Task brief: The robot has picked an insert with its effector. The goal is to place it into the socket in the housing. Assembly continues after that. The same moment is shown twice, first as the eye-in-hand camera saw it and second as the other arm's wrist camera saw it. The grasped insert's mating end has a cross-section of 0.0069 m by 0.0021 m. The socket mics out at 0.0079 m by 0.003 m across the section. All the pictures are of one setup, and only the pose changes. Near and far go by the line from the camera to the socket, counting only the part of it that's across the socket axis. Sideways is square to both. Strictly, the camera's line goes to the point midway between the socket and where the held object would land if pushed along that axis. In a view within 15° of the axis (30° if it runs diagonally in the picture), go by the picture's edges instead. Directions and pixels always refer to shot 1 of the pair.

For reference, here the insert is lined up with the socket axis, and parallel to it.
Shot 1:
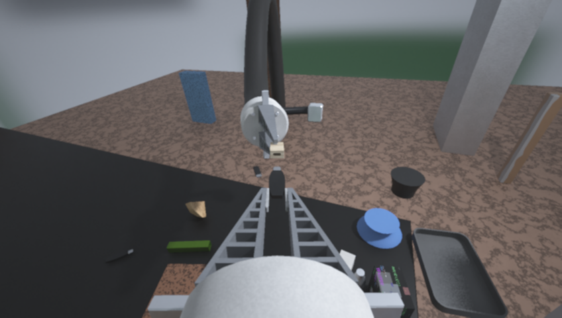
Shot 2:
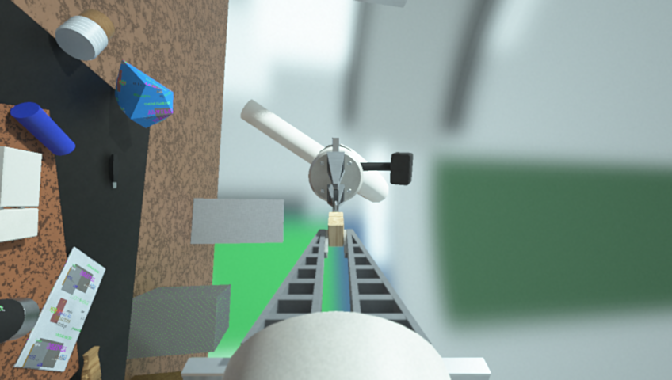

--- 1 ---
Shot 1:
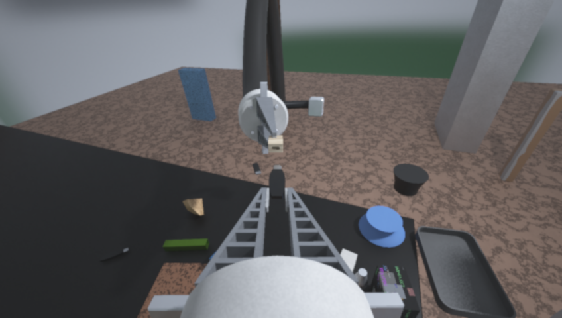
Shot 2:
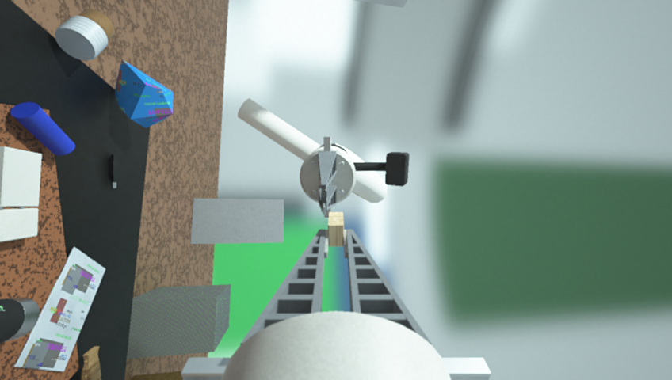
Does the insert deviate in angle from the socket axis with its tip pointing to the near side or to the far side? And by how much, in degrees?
near side, 2 deg
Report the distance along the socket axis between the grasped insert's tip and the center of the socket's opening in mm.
19 mm

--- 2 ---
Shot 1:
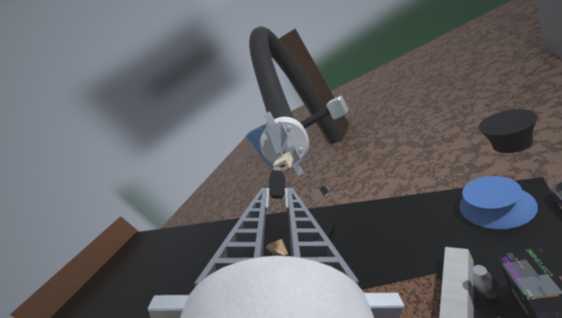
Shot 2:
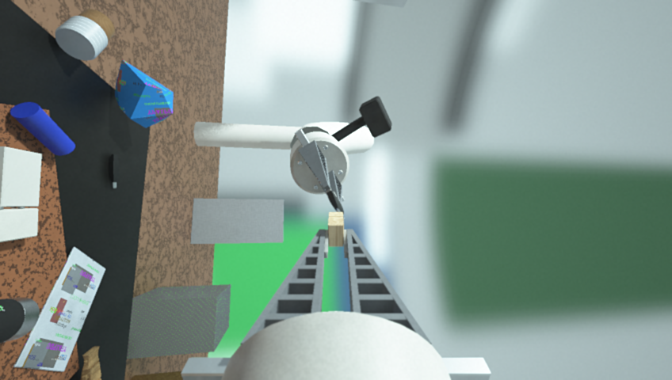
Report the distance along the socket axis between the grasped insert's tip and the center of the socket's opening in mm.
11 mm

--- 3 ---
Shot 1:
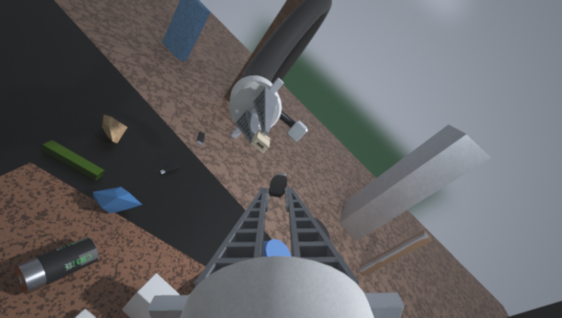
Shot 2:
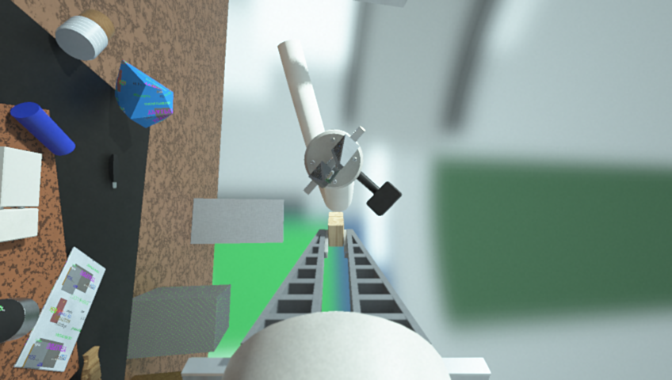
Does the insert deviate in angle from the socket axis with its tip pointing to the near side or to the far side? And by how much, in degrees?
far side, 9 deg
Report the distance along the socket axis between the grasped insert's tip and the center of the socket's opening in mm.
12 mm
